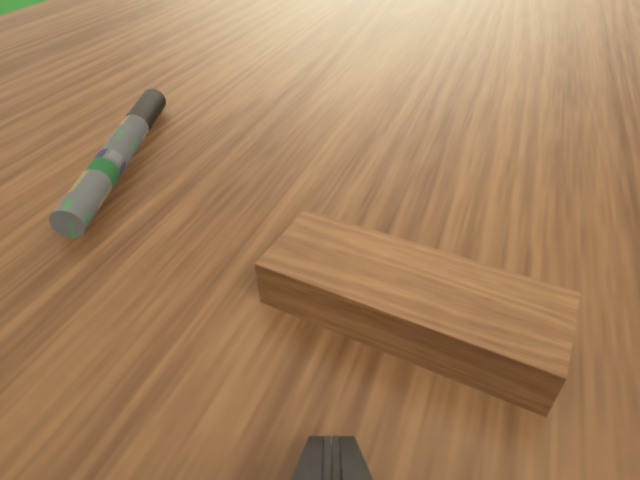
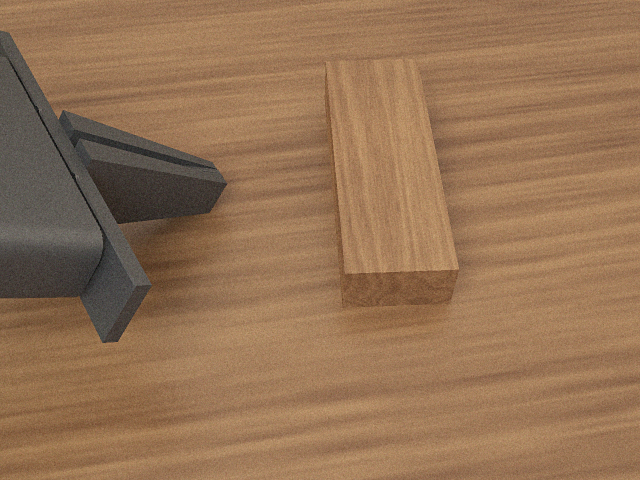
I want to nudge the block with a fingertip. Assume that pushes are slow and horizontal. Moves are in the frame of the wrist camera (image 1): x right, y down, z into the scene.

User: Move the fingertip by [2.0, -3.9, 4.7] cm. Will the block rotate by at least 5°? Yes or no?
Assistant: Yes

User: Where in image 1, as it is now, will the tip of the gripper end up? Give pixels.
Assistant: [379, 300]

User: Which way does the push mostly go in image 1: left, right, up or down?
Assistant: up

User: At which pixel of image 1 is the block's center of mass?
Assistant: [407, 297]

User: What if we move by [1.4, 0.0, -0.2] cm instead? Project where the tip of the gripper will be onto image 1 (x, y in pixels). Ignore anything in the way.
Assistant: [380, 463]

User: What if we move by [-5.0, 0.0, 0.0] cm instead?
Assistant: [156, 460]

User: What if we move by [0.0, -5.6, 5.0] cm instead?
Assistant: [328, 256]

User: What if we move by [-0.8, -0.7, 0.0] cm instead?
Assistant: [302, 436]

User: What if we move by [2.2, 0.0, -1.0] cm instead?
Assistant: [415, 478]
